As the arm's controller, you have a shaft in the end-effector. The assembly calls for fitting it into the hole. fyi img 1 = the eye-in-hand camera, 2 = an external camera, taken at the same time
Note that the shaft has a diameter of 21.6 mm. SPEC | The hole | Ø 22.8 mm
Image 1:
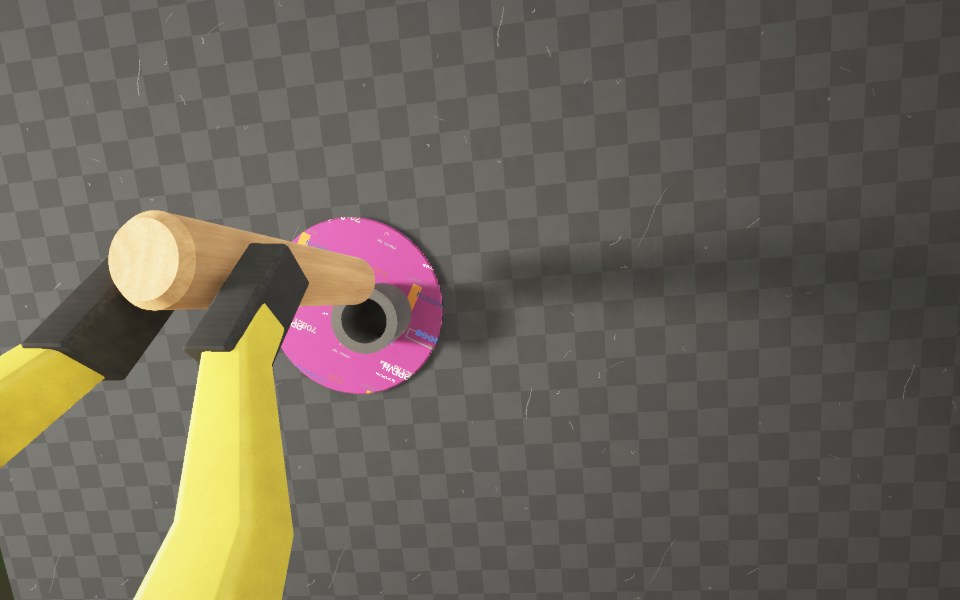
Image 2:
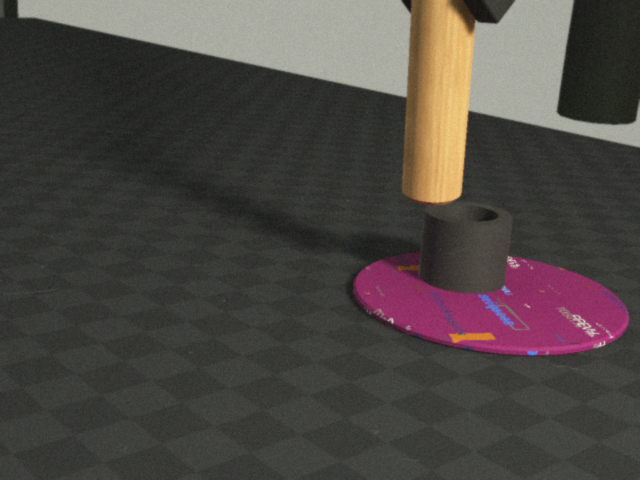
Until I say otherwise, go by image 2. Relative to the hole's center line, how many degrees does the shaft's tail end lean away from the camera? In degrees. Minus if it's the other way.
-8

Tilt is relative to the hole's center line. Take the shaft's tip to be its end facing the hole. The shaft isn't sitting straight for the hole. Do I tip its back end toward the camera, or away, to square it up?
Away

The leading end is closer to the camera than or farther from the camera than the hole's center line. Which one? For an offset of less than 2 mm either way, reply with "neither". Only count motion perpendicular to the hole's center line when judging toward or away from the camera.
Closer

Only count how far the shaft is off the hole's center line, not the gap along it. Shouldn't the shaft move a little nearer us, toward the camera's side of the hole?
No

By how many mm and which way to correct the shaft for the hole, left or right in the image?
14 mm right

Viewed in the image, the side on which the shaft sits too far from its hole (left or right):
Left

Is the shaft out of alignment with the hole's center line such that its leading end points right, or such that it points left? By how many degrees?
1° right

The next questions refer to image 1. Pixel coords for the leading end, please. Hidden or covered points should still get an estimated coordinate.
(354, 281)

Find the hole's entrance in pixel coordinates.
(363, 320)

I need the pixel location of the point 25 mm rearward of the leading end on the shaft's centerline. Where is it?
(322, 277)

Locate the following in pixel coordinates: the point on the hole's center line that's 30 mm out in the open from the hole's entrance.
(334, 334)

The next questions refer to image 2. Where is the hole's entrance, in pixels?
(468, 212)

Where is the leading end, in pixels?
(431, 195)

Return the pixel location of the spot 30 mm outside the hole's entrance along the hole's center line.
(477, 135)

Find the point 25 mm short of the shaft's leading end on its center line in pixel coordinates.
(435, 130)

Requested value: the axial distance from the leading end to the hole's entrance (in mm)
9

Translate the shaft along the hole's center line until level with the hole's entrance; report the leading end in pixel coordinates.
(428, 218)

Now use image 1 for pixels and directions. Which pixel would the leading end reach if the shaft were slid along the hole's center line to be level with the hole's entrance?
(362, 279)
